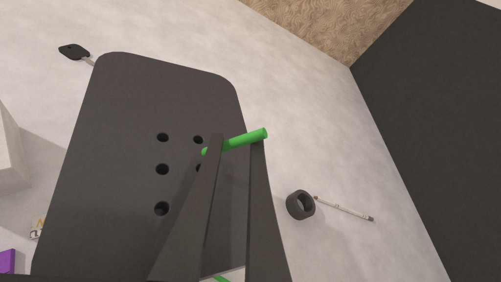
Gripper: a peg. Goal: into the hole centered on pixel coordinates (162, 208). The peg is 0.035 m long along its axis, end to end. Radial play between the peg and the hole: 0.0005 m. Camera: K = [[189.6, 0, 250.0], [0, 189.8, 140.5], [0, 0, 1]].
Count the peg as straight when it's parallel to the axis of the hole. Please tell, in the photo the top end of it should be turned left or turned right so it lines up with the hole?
left

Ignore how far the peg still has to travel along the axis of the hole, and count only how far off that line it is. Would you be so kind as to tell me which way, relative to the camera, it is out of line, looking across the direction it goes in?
Away from the camera

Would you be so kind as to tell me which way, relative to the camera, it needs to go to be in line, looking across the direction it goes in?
Toward the camera

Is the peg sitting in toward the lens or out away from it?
out

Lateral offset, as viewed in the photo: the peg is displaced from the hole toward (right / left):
Right
